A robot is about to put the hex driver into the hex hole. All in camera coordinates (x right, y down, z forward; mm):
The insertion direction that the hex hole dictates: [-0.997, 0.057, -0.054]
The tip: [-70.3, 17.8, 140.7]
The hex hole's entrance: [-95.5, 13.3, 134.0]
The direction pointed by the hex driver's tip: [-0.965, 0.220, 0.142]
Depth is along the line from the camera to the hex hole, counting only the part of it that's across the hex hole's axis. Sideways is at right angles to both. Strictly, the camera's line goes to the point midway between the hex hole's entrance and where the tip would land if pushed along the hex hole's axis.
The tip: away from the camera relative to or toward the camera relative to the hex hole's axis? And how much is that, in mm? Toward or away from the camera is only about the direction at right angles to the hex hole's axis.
Away, 5.7 mm

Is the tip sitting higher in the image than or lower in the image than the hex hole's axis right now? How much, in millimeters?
Lower, 5.6 mm

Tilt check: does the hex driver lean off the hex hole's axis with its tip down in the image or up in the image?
Down

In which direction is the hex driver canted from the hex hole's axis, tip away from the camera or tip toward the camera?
Away
